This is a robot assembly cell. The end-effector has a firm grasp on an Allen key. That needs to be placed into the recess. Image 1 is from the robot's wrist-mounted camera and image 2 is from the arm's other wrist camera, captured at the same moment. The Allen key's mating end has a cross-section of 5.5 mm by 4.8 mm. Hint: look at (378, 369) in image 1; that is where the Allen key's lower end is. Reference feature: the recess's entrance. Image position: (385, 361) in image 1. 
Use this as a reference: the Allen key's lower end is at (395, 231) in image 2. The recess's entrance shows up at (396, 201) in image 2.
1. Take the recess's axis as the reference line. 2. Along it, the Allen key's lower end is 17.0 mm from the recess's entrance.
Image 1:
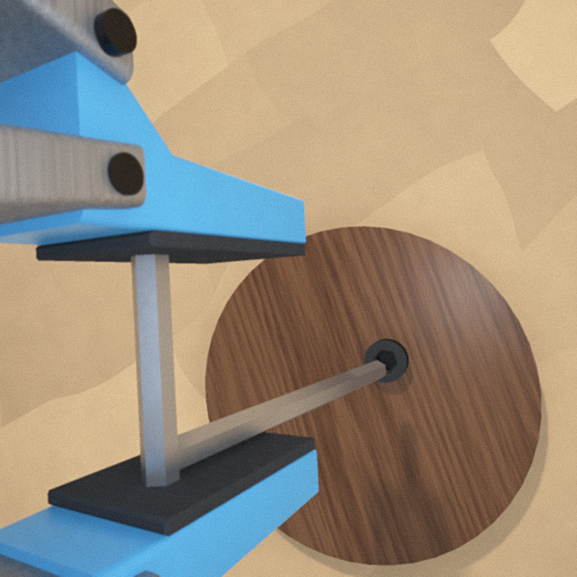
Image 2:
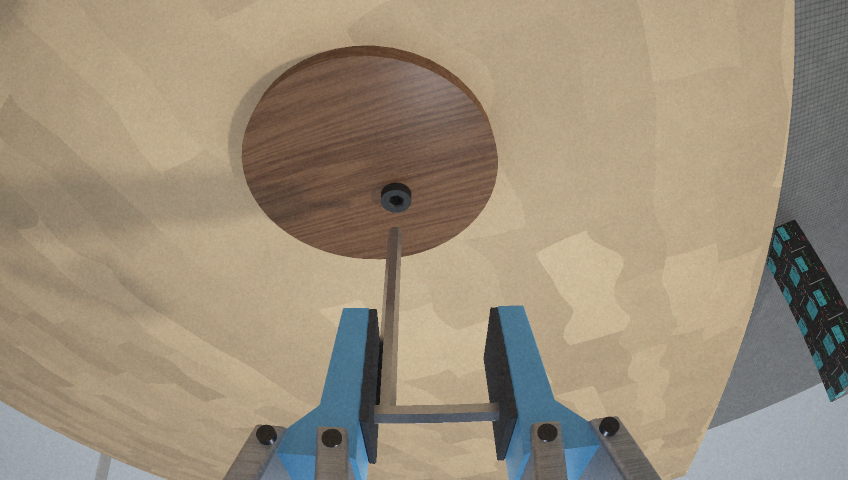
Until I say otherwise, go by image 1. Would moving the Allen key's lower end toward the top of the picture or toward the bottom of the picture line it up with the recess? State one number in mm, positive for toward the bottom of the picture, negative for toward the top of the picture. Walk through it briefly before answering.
Tip at (378, 369), recess at (385, 361)
Gap along the axis ≈ 17.0 mm
Pushed straight in, it lands at (387, 361)
Its miss has a component of 0.1 px toward the top of the picture
Scale that way ≈ 3.24 px/mm
Offset = 0.1 / 3.24 = 0.0 mm
Answer: 0.0
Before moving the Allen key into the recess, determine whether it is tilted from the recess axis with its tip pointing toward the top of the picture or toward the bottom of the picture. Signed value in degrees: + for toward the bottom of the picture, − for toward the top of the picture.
-1
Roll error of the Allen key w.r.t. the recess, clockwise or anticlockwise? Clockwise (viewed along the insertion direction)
Clockwise
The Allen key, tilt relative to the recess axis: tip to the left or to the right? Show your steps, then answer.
Tip at (378, 369)
50 mm back along its center line: (284, 408)
If it were straight, that would be at (334, 409)
The difference has a component of 51.7 px to the left
At about 4.94 px/mm, that's 51.7 / 4.94 = 10.5 mm
Its rear end leans asin(10.5 / 50) = 12° that way, so its tip points to the right
Answer: Right
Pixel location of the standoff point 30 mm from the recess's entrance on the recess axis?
(367, 377)
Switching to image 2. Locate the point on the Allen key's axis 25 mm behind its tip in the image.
(392, 270)
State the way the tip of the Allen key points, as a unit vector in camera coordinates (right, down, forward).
[-0.02, -0.58, 0.81]
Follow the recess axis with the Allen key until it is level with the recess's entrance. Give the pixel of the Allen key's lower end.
(396, 202)
